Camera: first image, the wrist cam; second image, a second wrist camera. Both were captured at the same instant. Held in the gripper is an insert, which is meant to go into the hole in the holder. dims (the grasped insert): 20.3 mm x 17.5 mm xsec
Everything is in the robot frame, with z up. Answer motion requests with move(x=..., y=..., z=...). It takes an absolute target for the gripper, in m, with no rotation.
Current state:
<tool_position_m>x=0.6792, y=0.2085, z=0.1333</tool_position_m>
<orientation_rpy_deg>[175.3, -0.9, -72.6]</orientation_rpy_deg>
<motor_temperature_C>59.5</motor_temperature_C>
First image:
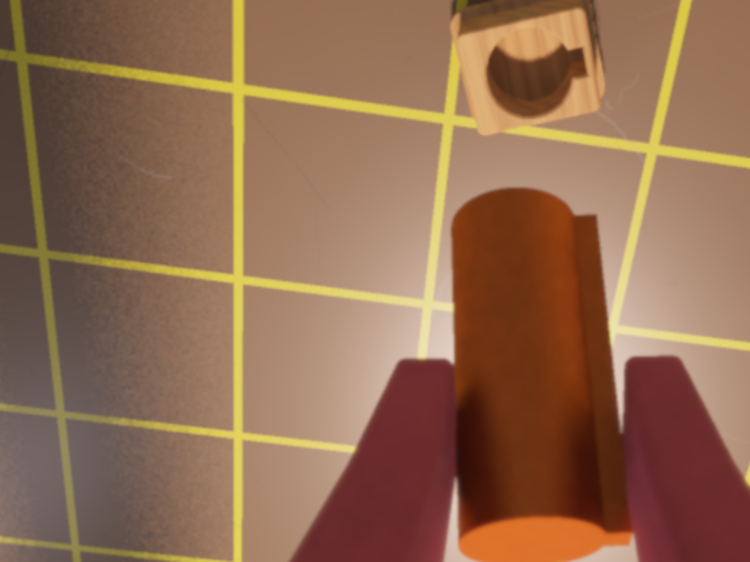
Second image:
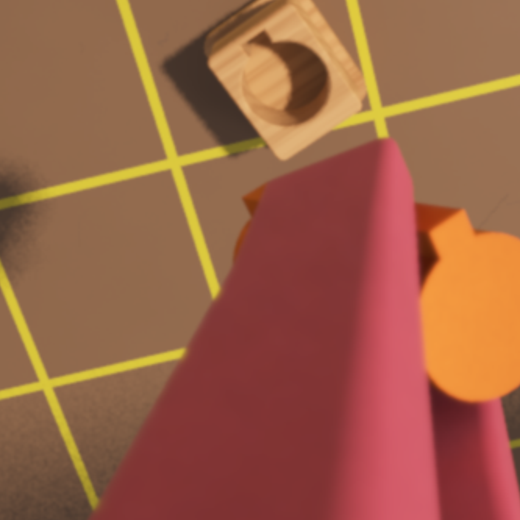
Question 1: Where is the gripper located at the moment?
x=0.6792, y=0.2085, z=0.1333

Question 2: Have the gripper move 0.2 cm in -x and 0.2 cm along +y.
move(x=0.6772, y=0.2105, z=0.1333)
